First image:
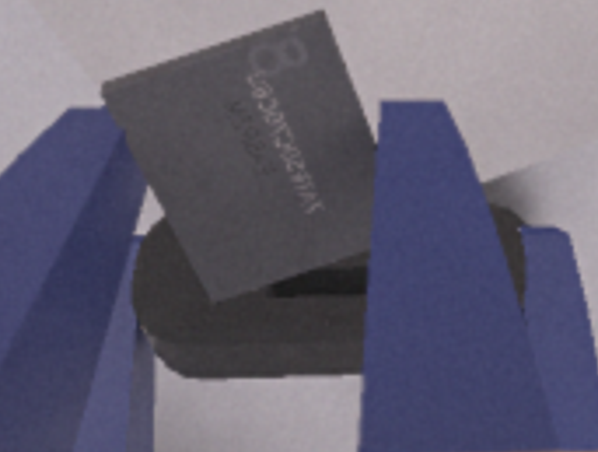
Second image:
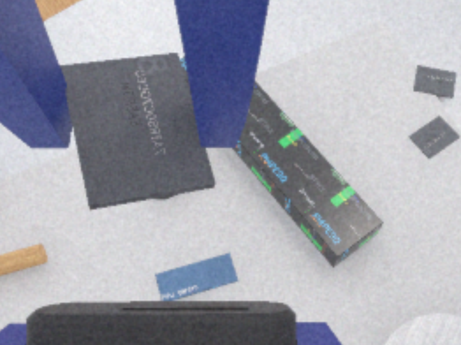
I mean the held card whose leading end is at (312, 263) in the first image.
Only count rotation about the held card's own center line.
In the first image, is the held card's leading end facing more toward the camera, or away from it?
Away

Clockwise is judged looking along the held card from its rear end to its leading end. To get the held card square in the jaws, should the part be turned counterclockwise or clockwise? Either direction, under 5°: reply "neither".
Clockwise

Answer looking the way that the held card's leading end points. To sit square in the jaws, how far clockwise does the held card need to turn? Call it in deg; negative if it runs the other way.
9

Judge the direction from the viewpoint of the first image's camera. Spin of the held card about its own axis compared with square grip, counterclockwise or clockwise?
Counterclockwise
